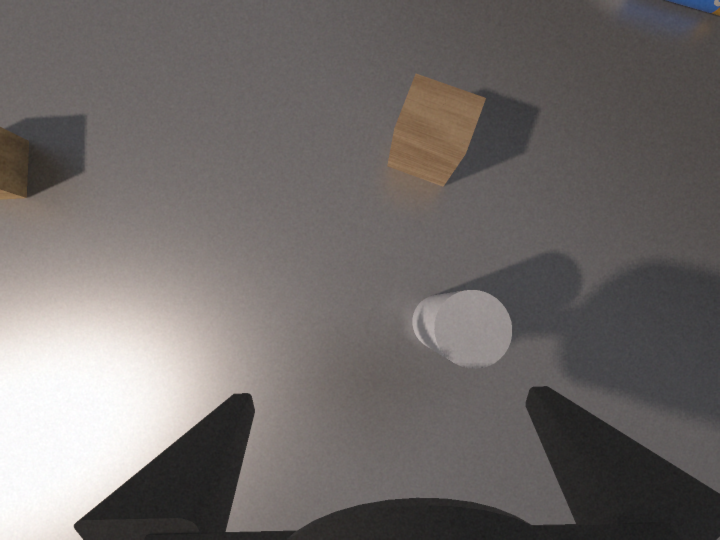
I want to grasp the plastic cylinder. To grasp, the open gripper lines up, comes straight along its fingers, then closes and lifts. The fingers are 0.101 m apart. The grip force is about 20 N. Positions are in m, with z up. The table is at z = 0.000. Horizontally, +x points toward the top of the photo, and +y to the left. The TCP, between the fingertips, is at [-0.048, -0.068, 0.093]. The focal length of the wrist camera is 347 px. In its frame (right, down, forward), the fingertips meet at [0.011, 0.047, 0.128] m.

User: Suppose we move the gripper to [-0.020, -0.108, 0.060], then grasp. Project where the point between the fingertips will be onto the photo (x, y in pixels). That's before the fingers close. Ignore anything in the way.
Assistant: [468, 318]

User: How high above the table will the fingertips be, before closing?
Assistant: 0.060 m

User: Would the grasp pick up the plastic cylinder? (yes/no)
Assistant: yes
